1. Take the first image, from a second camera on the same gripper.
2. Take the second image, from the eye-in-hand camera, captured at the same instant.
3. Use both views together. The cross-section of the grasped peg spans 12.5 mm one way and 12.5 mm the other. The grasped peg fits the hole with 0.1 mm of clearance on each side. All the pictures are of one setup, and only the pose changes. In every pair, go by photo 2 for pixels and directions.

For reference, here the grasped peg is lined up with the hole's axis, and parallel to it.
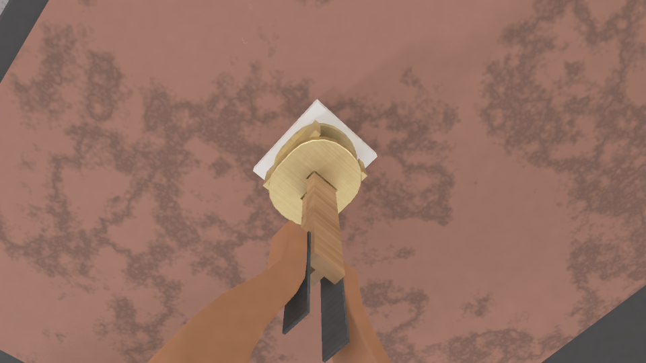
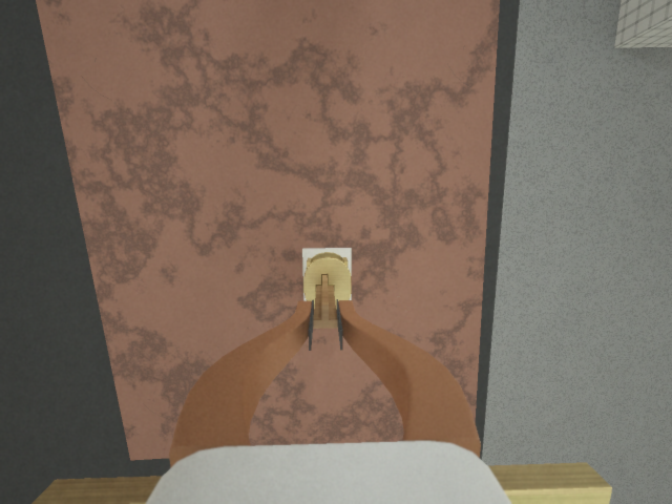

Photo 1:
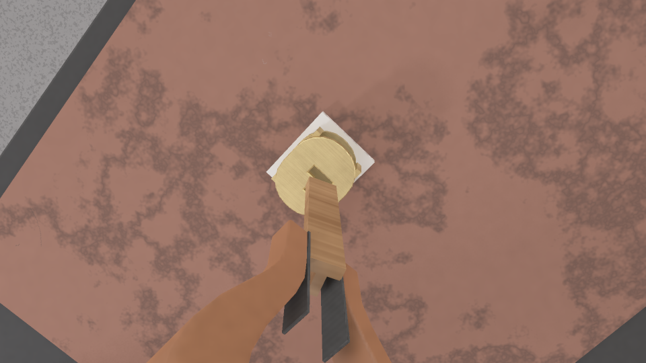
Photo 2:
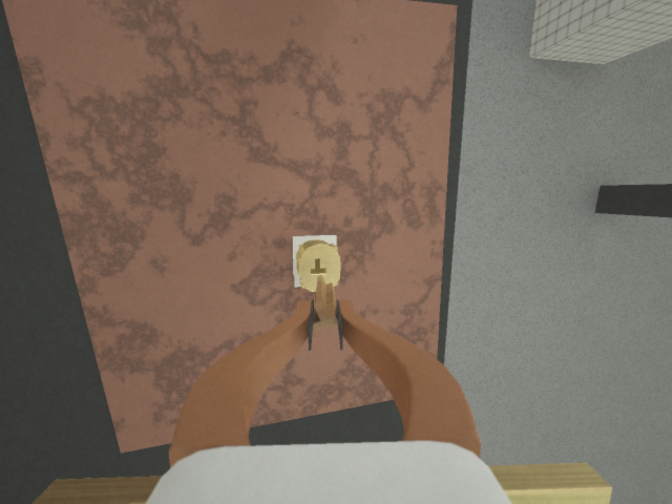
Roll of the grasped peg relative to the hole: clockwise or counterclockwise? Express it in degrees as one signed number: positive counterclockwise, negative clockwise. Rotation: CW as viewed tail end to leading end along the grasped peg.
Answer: 21
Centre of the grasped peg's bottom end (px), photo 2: (323, 283)
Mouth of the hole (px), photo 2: (318, 266)

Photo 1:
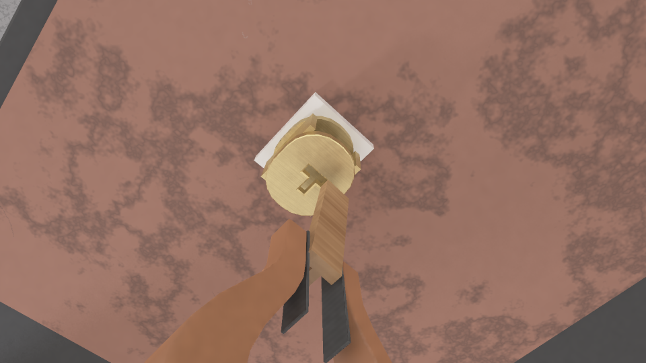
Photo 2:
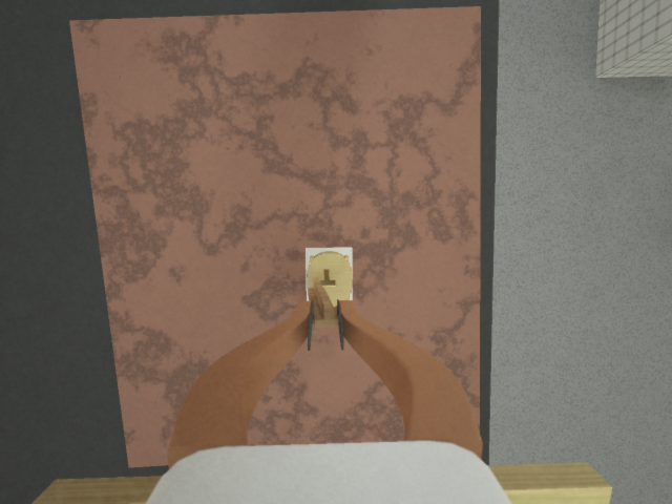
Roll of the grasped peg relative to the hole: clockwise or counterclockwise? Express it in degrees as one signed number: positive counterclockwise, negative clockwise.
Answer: 0
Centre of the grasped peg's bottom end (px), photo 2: (315, 285)
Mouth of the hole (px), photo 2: (327, 277)

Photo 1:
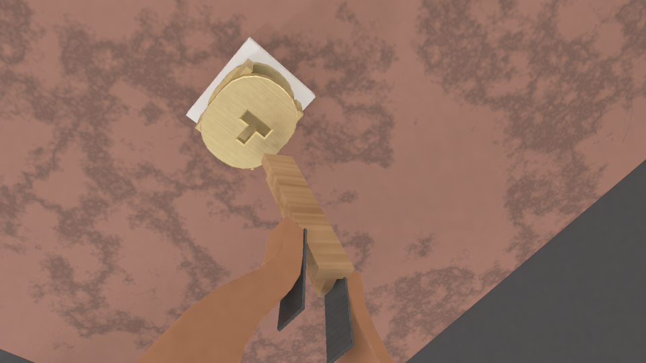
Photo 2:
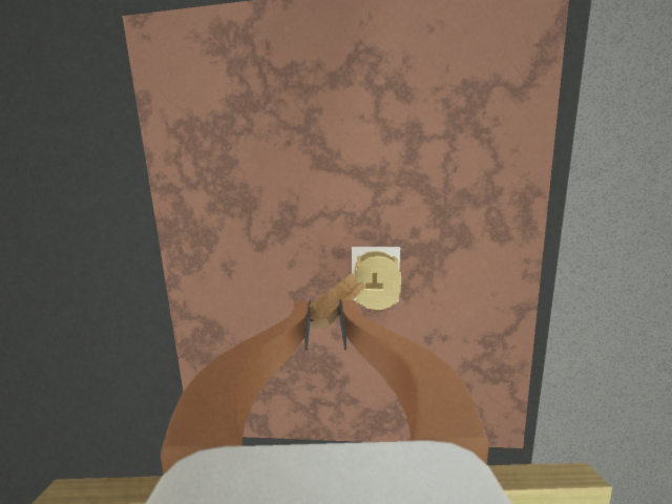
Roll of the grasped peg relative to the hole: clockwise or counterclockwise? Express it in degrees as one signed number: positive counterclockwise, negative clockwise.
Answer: 24
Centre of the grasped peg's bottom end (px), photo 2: (354, 281)
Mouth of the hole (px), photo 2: (374, 281)

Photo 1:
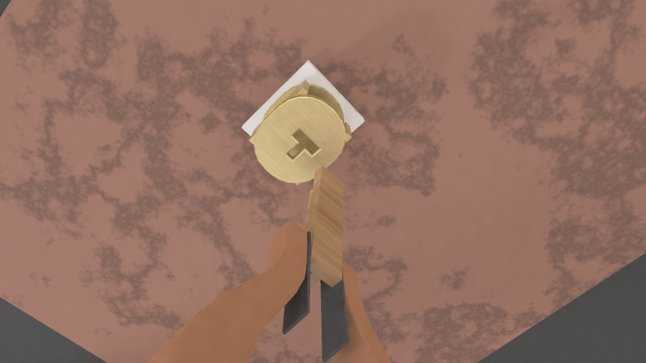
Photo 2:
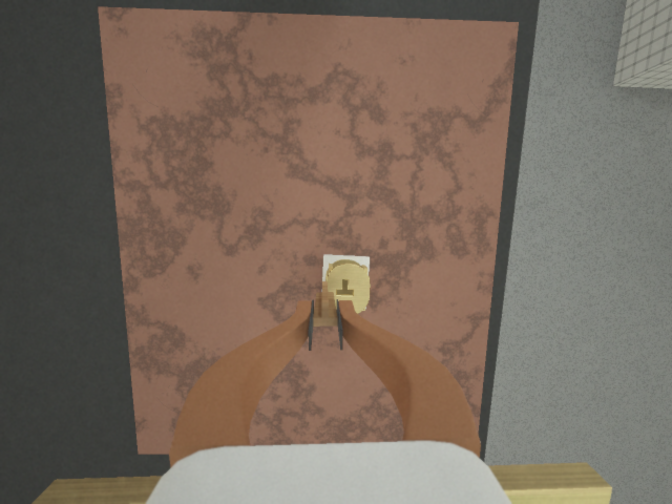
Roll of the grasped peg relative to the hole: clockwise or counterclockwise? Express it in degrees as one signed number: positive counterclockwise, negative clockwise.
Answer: 3
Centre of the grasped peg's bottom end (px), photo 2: (324, 289)
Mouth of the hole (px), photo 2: (345, 287)

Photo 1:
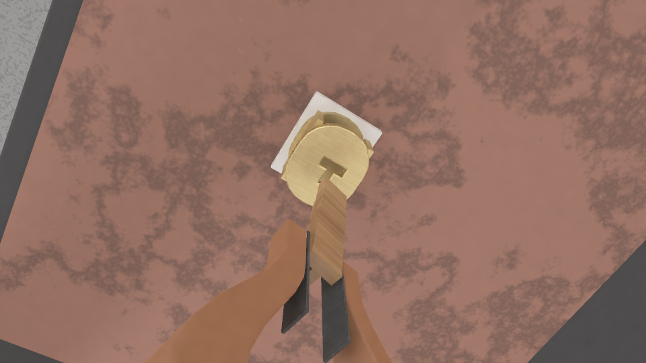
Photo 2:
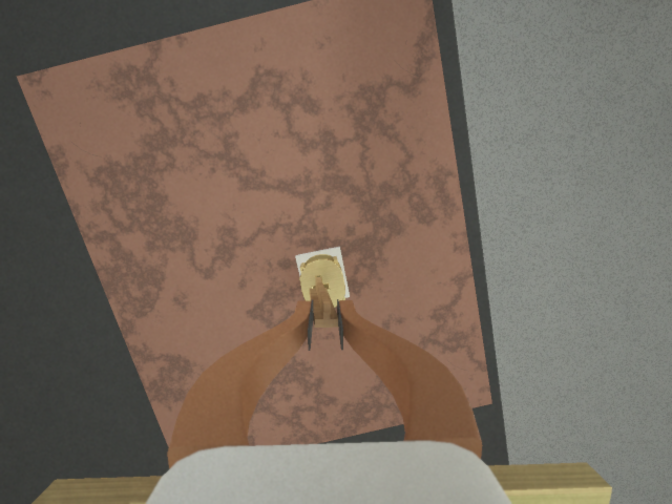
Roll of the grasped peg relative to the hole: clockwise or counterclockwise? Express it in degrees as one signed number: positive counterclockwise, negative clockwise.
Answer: -13
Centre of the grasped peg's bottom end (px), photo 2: (318, 285)
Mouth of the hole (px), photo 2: (319, 283)
